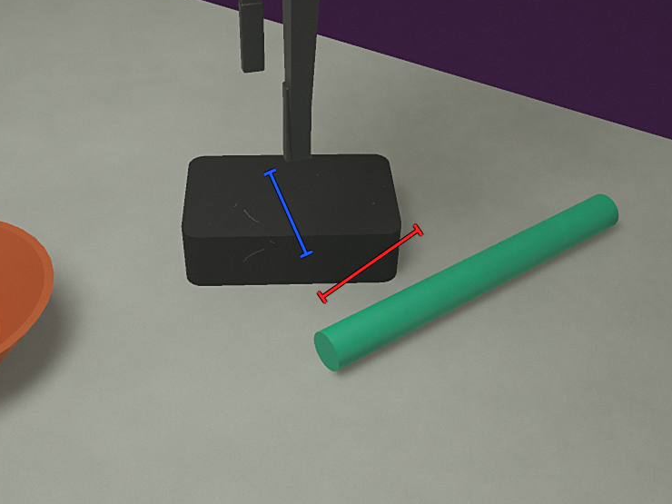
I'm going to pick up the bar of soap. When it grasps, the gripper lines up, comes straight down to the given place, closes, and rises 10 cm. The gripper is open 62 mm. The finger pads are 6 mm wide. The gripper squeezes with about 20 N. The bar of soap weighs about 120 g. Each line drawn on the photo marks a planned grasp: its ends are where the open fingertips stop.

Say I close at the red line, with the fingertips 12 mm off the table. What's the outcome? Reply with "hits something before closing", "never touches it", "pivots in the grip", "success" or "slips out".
slips out
